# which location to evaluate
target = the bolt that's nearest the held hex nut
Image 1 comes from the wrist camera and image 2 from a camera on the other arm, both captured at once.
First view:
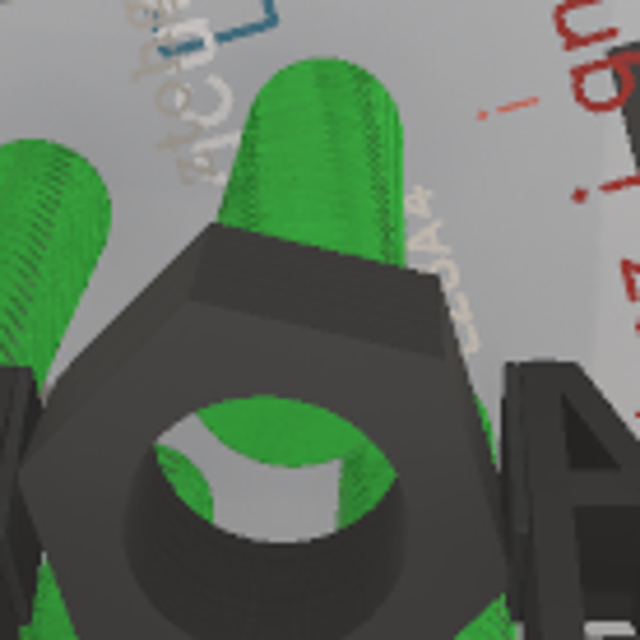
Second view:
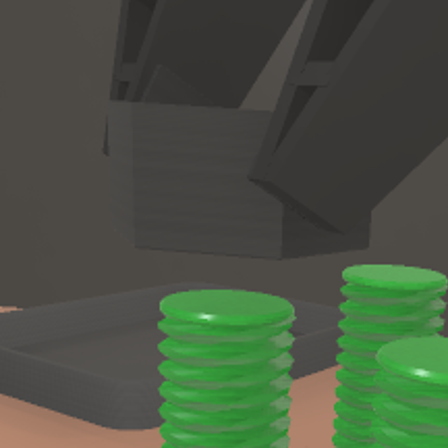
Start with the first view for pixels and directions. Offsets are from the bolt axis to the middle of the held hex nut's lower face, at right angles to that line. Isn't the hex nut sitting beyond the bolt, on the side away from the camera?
Yes
